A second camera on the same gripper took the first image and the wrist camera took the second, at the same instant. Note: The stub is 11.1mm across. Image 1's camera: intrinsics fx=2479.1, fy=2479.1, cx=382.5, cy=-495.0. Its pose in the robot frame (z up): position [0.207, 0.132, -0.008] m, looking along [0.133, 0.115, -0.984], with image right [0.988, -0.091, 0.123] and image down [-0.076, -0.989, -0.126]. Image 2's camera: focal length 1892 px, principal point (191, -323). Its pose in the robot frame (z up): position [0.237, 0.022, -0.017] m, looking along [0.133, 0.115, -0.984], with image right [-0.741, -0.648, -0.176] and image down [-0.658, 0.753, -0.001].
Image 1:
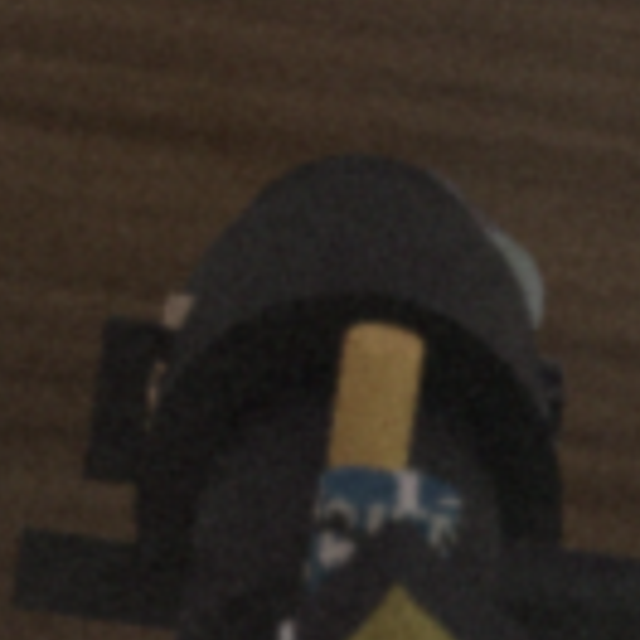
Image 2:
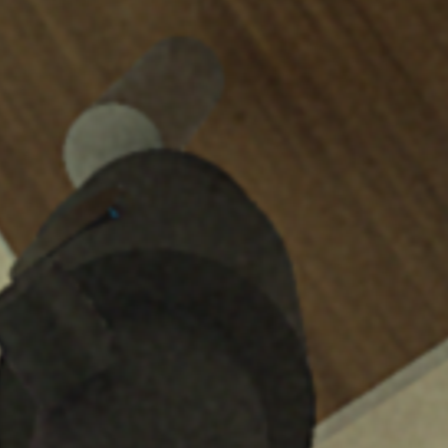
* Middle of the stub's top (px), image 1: (476, 299)
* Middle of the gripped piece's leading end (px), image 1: (355, 290)
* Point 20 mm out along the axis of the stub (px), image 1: (519, 350)
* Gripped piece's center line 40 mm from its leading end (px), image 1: (349, 487)
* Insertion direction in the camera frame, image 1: [-0.12, 0.13, 0.98]
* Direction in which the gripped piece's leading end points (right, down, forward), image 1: [0.00, 0.00, 1.00]
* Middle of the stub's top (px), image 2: (114, 155)
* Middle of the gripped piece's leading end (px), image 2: (160, 253)
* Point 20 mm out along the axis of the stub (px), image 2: (70, 206)
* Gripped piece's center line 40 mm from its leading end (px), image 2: (153, 398)
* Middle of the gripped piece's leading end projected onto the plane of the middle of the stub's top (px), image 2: (168, 240)
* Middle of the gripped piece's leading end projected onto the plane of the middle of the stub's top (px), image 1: (349, 280)
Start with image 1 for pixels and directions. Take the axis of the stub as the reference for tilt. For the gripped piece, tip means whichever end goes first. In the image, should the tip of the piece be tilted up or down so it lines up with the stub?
down
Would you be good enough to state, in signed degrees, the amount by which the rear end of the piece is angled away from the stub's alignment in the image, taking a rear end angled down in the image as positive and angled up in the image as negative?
+7°
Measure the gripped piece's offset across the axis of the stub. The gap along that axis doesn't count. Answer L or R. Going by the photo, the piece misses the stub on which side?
L
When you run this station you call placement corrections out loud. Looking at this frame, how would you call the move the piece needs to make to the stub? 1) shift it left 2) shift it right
2
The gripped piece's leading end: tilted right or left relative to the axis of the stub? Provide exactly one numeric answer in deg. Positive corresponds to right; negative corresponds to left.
7
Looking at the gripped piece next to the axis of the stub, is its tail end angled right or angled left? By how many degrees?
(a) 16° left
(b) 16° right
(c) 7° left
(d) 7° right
c
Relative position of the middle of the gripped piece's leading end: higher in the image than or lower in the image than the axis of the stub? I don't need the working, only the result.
Higher
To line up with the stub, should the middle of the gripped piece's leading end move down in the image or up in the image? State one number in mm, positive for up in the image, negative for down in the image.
-2
